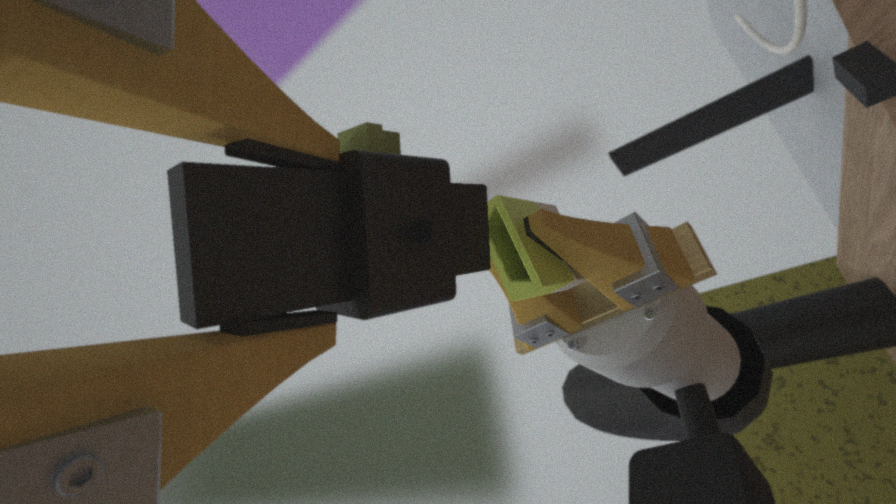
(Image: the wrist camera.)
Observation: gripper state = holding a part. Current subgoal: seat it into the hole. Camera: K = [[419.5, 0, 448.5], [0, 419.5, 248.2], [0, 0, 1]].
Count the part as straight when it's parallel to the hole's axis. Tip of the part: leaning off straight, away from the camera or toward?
Toward

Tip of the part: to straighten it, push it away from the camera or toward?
Away

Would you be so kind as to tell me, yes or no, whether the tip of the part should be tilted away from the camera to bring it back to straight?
Yes

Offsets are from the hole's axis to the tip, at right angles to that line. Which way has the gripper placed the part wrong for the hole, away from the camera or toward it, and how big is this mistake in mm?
Away from the camera, 3.4 mm.

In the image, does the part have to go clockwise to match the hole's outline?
No.

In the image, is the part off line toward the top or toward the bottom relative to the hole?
Toward the top

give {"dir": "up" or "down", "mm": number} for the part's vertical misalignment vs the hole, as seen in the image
{"dir": "up", "mm": 6.2}

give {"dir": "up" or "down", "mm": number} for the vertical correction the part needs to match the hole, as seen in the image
{"dir": "down", "mm": 6.2}

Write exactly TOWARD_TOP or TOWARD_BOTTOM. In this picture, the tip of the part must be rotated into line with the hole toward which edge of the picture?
TOWARD_BOTTOM

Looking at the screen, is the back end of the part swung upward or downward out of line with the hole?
downward

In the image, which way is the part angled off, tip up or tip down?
Tip up
